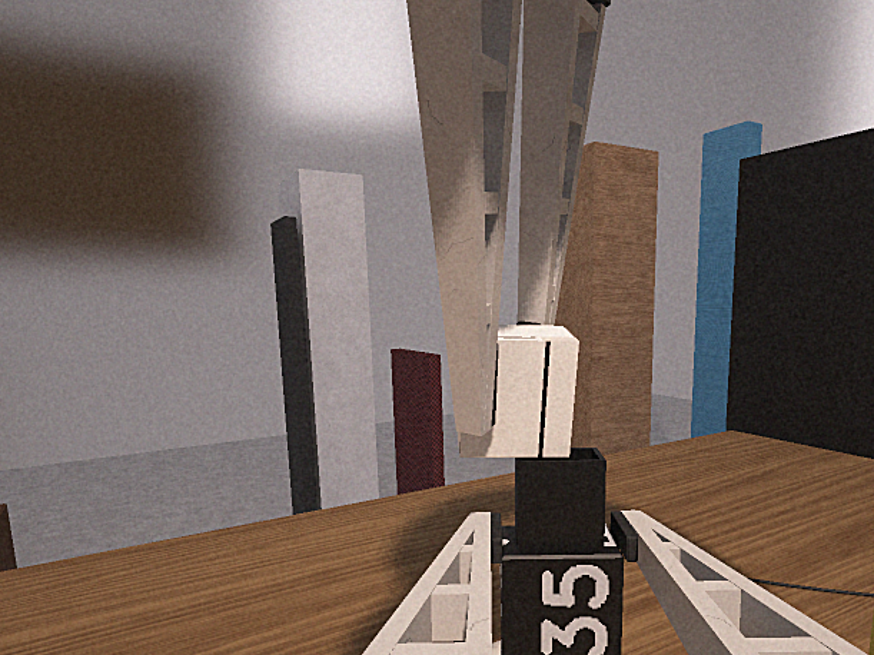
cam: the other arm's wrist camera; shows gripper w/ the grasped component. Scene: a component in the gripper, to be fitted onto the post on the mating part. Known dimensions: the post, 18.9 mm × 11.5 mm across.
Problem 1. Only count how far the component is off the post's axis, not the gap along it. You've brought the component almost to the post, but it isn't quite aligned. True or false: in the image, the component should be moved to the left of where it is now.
False
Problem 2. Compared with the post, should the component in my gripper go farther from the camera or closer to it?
It should go closer to the camera.
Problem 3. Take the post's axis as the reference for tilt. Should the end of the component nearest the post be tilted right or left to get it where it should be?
right
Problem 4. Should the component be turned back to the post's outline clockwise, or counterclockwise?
clockwise
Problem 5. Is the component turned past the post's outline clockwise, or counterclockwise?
counterclockwise
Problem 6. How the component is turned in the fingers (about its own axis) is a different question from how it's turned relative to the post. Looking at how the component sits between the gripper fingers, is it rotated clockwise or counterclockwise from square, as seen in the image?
Counterclockwise
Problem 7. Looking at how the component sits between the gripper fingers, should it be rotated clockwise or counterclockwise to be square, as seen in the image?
Clockwise
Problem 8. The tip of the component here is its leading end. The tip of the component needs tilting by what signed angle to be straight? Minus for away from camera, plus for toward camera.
+8°
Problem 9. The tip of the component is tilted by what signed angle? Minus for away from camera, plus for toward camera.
-8°
